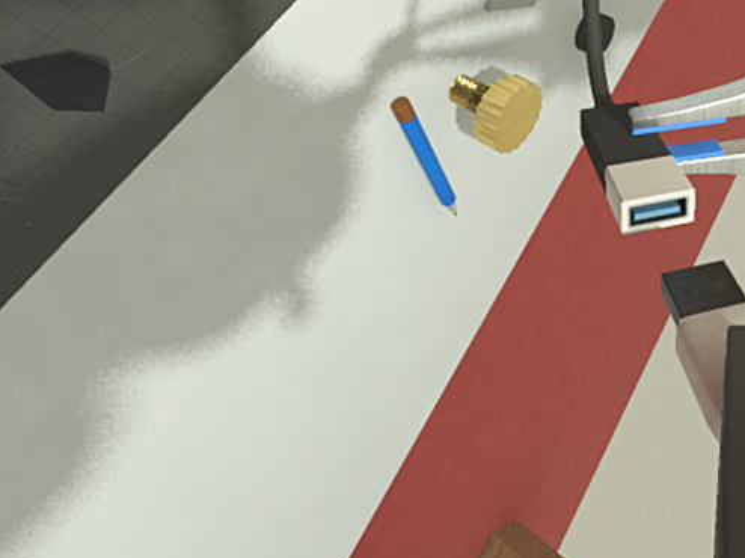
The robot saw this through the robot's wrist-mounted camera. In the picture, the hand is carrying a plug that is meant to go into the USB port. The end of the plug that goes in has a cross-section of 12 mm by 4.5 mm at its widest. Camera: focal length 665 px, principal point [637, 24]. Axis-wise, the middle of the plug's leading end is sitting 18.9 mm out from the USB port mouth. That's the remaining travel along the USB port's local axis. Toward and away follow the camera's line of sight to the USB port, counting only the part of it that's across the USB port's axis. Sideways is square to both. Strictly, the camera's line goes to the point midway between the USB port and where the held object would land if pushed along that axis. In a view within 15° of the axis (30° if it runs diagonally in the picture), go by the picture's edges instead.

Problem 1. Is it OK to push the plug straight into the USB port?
Yes. It's lined up and straight, so slide it straight in.

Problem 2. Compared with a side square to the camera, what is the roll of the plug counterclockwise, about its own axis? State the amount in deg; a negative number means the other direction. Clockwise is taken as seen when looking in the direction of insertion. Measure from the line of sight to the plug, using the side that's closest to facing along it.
-23
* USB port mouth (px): [658, 211]
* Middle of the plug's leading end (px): [692, 275]
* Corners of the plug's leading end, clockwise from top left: [660, 272], [723, 258], [722, 278], [660, 292]
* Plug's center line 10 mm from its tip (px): [714, 316]
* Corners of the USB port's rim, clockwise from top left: [629, 207], [687, 196], [686, 215], [629, 226]
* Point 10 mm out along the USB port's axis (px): [675, 243]
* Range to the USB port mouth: 14.1 cm
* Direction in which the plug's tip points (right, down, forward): [-0.29, -0.35, 0.89]
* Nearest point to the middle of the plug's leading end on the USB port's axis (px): [692, 275]
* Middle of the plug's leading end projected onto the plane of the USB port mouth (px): [658, 211]
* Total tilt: 0°
